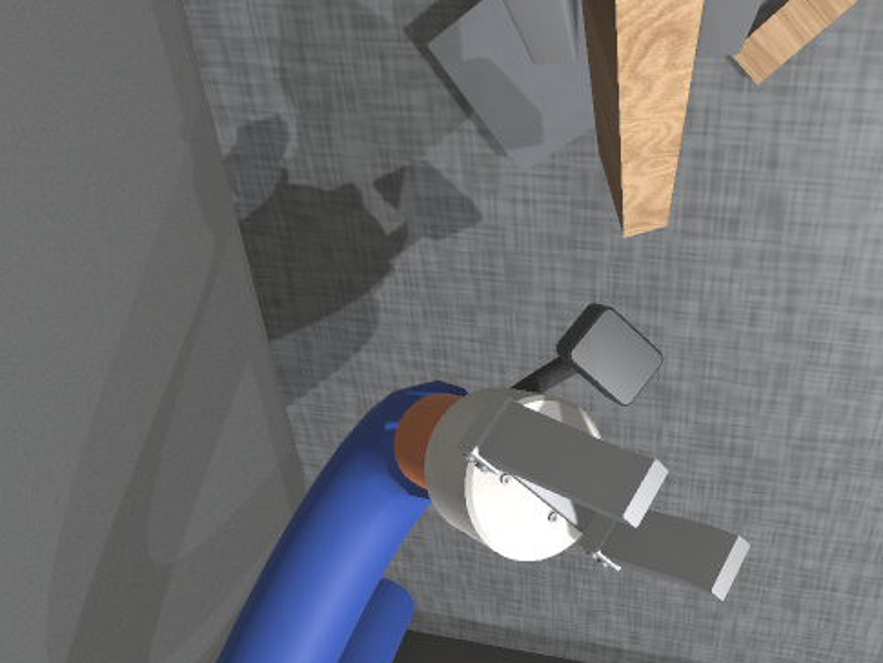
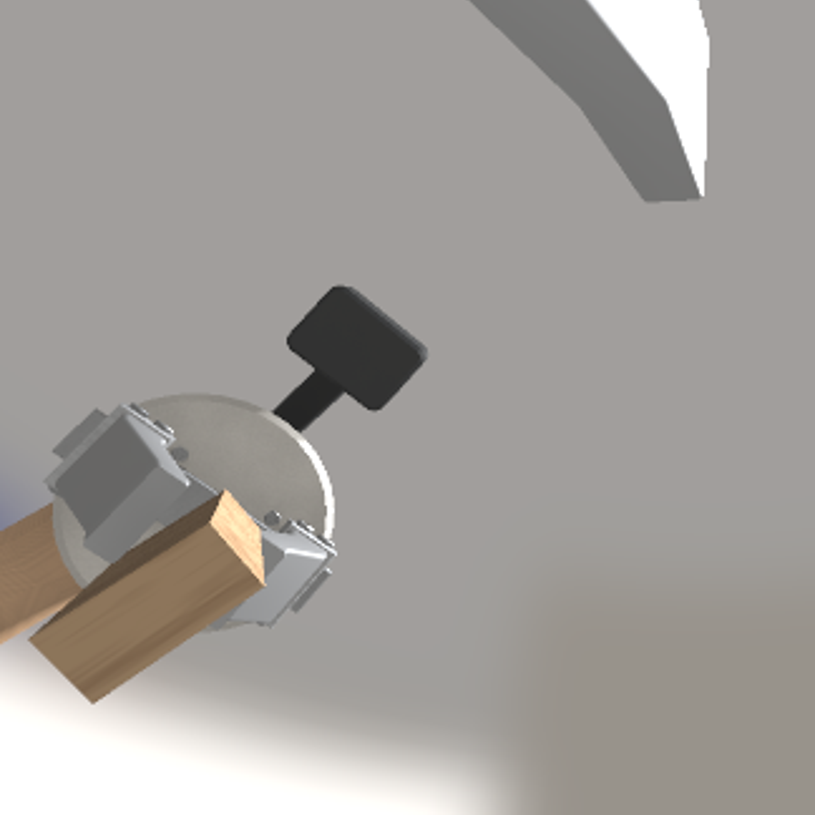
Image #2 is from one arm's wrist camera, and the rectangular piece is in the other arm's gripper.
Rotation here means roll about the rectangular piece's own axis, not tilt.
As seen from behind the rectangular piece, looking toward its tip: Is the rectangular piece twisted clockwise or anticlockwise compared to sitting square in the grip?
Anticlockwise
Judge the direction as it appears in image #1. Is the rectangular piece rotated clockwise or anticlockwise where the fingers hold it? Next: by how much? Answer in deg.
Anticlockwise, 15°
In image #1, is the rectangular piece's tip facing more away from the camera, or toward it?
Away
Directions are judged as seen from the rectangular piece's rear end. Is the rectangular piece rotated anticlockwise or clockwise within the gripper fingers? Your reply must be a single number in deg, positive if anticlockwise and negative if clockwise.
+15
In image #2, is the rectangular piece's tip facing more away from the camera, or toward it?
Toward
